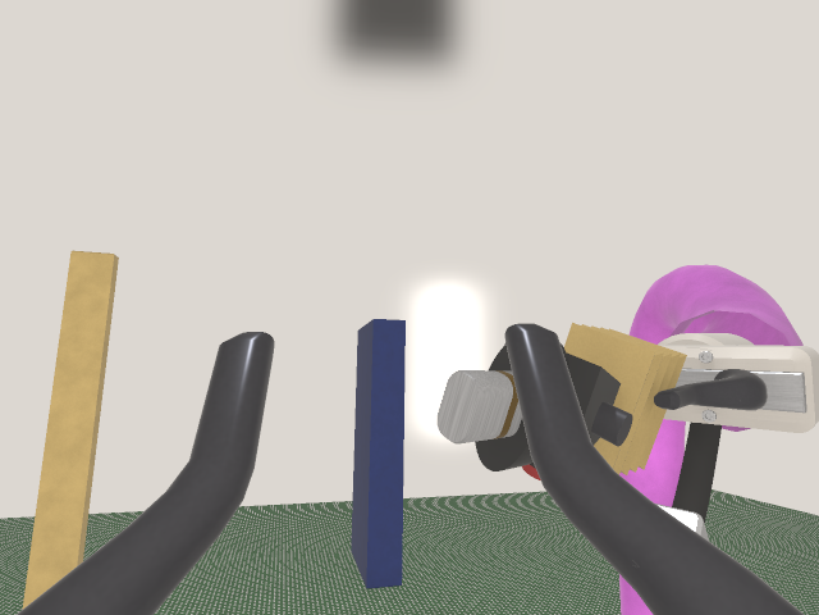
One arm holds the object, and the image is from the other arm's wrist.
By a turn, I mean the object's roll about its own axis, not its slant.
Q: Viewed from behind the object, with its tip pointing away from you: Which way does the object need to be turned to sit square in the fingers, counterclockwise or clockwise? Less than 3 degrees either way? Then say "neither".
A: Clockwise
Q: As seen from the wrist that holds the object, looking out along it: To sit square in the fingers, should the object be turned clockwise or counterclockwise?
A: Clockwise
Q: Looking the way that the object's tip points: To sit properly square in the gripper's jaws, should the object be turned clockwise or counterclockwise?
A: Clockwise
